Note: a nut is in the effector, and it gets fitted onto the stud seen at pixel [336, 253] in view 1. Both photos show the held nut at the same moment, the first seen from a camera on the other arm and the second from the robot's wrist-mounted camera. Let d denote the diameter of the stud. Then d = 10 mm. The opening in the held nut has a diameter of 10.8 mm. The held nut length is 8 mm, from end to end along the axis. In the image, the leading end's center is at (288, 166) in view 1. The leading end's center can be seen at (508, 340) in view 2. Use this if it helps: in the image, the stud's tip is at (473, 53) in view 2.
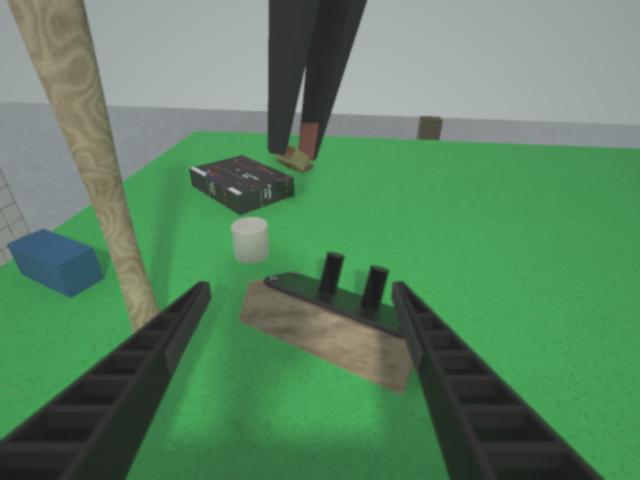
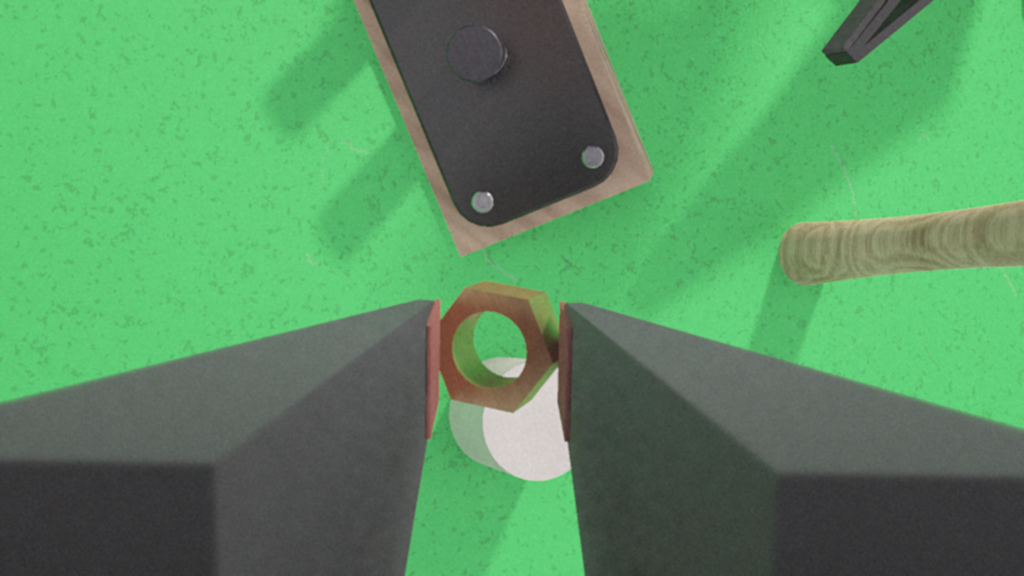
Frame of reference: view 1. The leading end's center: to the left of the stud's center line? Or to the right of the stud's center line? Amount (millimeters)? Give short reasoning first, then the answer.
Leading end at (288, 166), stud at (336, 253)
Gap along the axis ≈ 37.2 mm
Pushed straight on, it lands at (275, 231)
Its miss has a component of 64.2 px left
Scale that way ≈ 1.89 px/mm
Offset = 64.2 / 1.89 = 34.0 mm
Answer: 34.0 mm left
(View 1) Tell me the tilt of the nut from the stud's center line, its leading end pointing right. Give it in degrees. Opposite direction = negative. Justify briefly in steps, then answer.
Leading end at (288, 166)
10 mm back along its center line: (296, 149)
If it were straight, that would be at (292, 147)
The difference has a component of 3.9 px right
At about 1.84 px/mm, that's 3.9 / 1.84 = 2.1 mm
Its back end leans asin(2.1 / 10) = 12° that way, so its leading end points left
Answer: -12
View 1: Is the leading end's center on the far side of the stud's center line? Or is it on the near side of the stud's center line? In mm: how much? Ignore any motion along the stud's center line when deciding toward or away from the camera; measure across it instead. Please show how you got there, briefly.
Leading end at (288, 166), stud at (336, 253)
Gap along the axis ≈ 37.2 mm
Pushed straight on, it lands at (275, 231)
Its miss has a component of 8.4 px to the far side
Scale that way ≈ 0.31 px/mm
Offset = 8.4 / 0.31 = 27.1 mm
Answer: 27.1 mm to the far side
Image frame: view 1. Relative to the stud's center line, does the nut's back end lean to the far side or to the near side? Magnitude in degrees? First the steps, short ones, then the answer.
If it were straight, the nut would be seen about 91° from end-on
It's seen about 100° from end-on
Its back end leans 100 - 91 = 9° to the far side, so its leading end points to the near side
Answer: 9° to the far side
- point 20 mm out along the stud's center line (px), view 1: (345, 214)
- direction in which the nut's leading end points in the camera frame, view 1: [-0.42, 0.91, -0.03]
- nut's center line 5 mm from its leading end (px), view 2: (497, 346)
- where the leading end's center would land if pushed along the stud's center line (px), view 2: (521, 300)
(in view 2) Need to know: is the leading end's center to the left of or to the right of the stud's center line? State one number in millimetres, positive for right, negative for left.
8.1
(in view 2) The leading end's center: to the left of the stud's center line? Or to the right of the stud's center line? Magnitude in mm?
8.1 mm right
